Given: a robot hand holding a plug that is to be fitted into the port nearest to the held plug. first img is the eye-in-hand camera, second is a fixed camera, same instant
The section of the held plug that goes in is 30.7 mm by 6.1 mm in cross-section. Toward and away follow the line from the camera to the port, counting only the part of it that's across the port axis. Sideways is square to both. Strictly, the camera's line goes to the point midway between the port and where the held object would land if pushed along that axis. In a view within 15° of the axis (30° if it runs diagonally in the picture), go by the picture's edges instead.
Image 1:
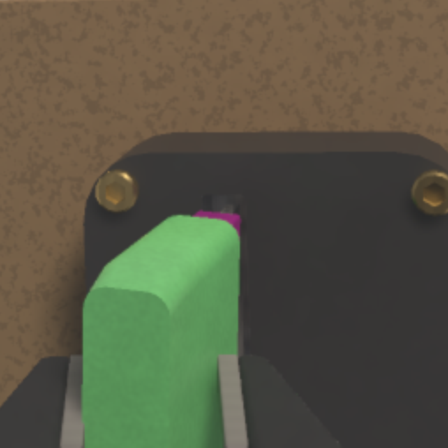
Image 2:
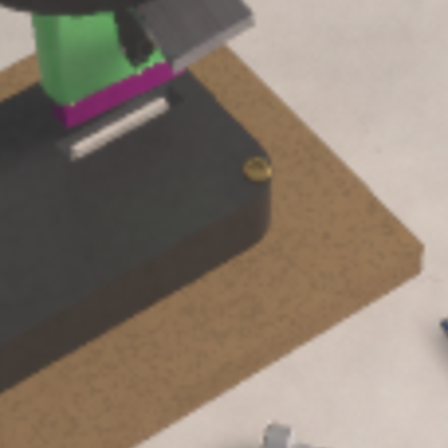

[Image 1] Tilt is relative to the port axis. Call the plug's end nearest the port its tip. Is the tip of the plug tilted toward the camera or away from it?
toward
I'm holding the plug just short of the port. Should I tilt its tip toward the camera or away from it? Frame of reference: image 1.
Away from the camera.
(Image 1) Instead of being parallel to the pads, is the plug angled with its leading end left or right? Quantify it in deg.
19° right
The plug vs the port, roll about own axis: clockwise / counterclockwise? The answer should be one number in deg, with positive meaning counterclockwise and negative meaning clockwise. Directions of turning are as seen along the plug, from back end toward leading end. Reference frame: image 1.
-3
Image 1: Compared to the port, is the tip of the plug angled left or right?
Right.
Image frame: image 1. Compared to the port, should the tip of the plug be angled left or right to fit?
Left.
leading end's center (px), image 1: [216, 323]
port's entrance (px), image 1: [227, 301]
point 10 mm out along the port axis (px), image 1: [216, 324]
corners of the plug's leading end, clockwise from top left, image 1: [197, 210], [240, 214], [235, 436], [192, 429]
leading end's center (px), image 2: [119, 93]
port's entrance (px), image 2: [120, 121]
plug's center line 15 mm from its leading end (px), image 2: [112, 43]
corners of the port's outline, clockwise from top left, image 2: [55, 143], [168, 82], [184, 100], [70, 162]
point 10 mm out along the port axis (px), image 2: [119, 92]
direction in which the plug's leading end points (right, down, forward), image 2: [0.12, 0.79, 0.60]
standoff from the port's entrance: 9.8 mm
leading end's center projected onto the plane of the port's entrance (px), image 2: [120, 121]
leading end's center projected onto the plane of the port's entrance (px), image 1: [227, 301]
